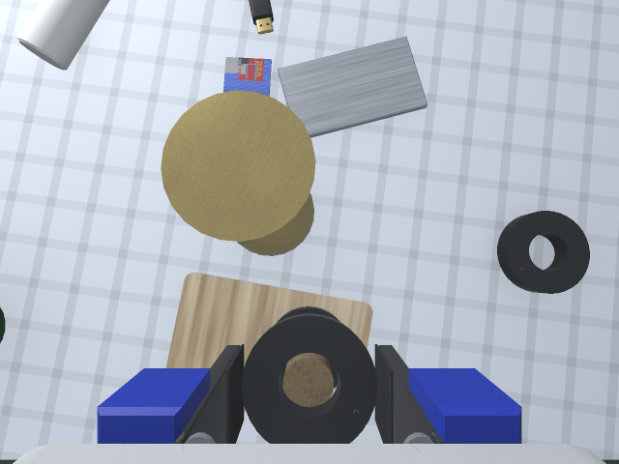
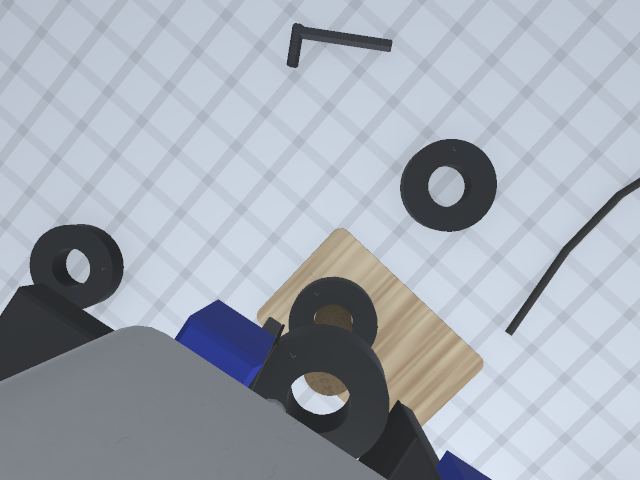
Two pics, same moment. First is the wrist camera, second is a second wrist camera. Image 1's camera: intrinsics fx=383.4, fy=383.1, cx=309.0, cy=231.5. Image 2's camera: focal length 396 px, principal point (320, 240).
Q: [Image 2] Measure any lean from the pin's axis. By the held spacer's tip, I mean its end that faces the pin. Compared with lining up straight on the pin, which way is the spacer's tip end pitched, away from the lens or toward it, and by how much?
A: Toward the lens, 2°
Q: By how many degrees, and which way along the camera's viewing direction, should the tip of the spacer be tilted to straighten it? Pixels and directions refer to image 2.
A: 2° away from the camera
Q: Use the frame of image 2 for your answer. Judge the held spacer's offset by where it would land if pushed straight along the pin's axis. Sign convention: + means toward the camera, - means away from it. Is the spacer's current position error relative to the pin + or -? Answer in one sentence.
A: The error is -.
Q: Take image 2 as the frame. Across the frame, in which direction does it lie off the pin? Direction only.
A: left
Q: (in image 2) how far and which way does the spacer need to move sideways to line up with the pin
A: 2 mm right
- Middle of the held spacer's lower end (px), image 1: (309, 376)
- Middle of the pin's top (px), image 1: (308, 384)
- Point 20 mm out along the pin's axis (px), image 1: (308, 405)
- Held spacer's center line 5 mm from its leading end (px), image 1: (309, 380)
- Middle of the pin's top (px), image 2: (329, 370)
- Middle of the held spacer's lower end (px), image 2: (321, 386)
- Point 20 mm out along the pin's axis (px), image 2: (327, 400)
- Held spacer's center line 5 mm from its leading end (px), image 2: (319, 394)
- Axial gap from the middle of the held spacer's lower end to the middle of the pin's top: 5 mm
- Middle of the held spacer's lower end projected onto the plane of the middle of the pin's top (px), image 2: (321, 379)
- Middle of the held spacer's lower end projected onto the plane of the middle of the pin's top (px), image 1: (309, 372)
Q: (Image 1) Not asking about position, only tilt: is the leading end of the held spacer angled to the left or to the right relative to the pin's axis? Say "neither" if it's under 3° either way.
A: neither
